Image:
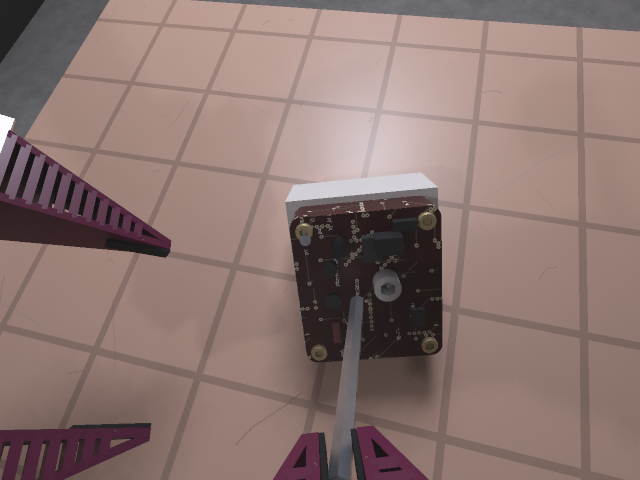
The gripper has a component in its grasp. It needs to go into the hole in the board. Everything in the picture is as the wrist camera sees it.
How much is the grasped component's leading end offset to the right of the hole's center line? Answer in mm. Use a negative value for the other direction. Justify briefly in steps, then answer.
Tip at [357, 300], hole at [388, 289]
Gap along the axis ≈ 0.4 mm
Pushed straight in, it lands at [357, 300]
Its miss has a component of 32.1 px to the left
Scale that way ≈ 2.68 px/mm
Offset = 32.1 / 2.68 = 12.0 mm
Answer: -12.0
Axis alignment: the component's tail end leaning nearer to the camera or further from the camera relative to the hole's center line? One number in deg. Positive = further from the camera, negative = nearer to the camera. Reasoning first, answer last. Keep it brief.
Tip at [357, 300]
50 mm back along its center line: [347, 395]
If it were straight, that would be at [367, 391]
The difference has a component of 1.6 px further from the camera
At about 3.16 px/mm, that's 1.6 / 3.16 = 0.5 mm
Its tail end leans asin(0.5 / 50) = 1° that way, so its tip points nearer to the camera
Answer: 1
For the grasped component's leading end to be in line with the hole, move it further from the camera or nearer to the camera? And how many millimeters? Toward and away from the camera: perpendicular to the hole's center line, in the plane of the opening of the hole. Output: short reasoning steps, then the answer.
Tip at [357, 300], hole at [388, 289]
Gap along the axis ≈ 0.4 mm
Pushed straight in, it lands at [357, 300]
Its miss has a component of 5.4 px further from the camera
Scale that way ≈ 2.4 px/mm
Offset = 5.4 / 2.4 = 2.3 mm
Answer: 2.3 mm nearer
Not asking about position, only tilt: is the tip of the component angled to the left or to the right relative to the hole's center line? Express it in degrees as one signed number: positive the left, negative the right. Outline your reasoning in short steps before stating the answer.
Tip at [357, 300]
50 mm back along its center line: [347, 395]
If it were straight, that would be at [367, 391]
The difference has a component of 19.7 px to the left
At about 3.82 px/mm, that's 19.7 / 3.82 = 5.2 mm
Its tail end leans asin(5.2 / 50) = 6° that way, so its tip points to the right
Answer: -6
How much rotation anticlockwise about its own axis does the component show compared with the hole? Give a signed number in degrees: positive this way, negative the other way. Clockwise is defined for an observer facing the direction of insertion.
0
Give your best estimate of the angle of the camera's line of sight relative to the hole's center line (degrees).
27
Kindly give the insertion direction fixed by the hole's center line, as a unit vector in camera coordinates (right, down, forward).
[0.04, -0.33, 0.94]
